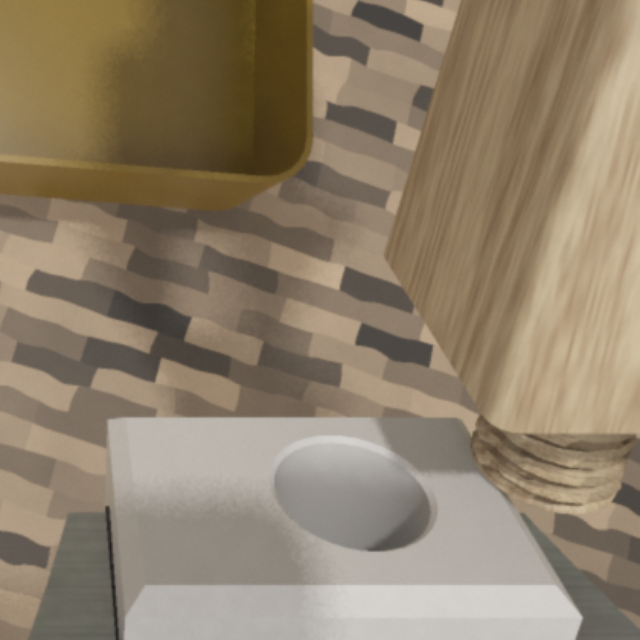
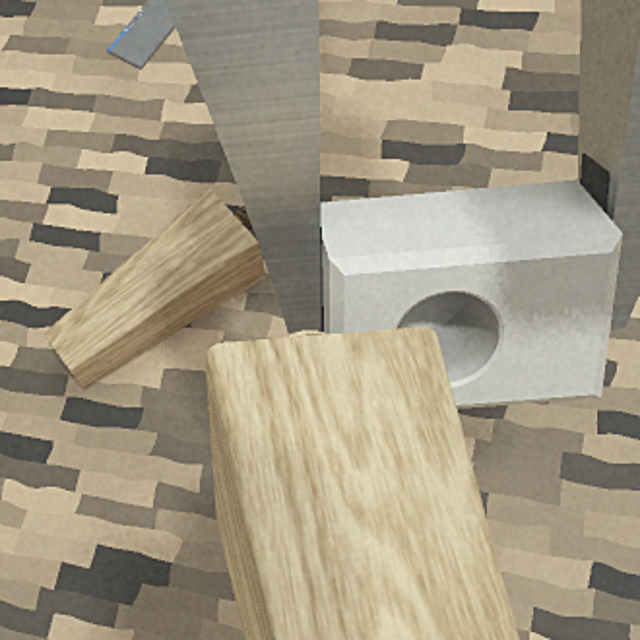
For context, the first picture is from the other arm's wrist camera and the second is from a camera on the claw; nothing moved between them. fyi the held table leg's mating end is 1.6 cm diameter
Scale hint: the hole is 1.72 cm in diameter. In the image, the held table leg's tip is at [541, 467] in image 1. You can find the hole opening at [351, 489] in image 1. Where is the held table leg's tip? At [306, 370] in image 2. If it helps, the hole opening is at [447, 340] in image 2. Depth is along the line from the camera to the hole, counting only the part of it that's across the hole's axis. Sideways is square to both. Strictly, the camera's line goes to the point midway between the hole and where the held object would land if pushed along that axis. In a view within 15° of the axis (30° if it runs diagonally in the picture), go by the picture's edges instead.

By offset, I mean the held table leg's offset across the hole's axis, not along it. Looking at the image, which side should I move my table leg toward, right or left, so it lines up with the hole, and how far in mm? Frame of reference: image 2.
Right, 23.0 mm
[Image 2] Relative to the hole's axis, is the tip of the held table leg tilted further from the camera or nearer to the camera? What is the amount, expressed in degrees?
Further, 1°
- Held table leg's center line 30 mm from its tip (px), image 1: [610, 244]
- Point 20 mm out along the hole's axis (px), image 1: [378, 342]
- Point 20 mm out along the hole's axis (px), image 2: [477, 405]
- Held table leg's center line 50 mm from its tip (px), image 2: [352, 555]
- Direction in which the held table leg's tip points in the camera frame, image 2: [0.03, -0.51, 0.86]
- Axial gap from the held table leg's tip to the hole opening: 0.3 mm
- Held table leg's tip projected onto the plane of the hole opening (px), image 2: [306, 369]
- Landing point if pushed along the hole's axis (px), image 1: [540, 469]
